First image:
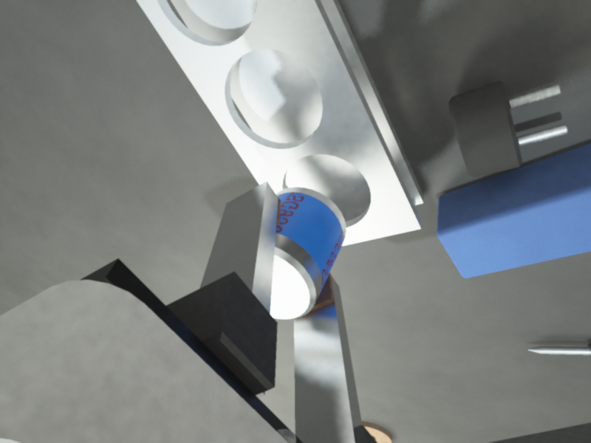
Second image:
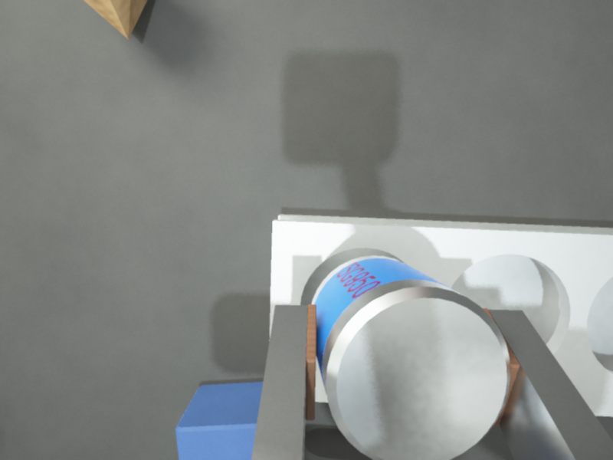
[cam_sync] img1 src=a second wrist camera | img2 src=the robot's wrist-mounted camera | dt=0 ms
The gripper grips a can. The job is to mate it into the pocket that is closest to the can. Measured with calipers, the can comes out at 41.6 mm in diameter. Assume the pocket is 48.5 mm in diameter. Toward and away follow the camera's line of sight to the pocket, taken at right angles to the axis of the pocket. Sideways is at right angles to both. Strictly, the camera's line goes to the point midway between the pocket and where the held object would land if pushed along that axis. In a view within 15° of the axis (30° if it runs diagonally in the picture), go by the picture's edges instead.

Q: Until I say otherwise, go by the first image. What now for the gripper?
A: Tilt the can's back end 6° right and 2° away from the camera, pivoting on its leading end. Shift the can 3.3 mm right and 3.3 mm towards the camera. Then guide it straight in.
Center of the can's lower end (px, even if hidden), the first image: [307, 221]
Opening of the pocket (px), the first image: [325, 194]
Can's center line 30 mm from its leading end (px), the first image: [283, 259]
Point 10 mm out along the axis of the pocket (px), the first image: [320, 205]
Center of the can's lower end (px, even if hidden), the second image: [371, 316]
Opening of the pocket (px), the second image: [362, 309]
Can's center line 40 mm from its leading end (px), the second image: [411, 368]
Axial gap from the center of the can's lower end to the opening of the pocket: 21.4 mm
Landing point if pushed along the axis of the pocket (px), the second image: [363, 297]
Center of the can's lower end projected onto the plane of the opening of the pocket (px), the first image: [317, 196]

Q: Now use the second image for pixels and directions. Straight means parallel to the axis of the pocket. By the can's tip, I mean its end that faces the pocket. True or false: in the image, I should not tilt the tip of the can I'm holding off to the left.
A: True

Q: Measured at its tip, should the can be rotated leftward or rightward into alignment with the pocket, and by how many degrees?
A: Rightward, 6°

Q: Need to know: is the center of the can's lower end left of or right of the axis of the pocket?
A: Right
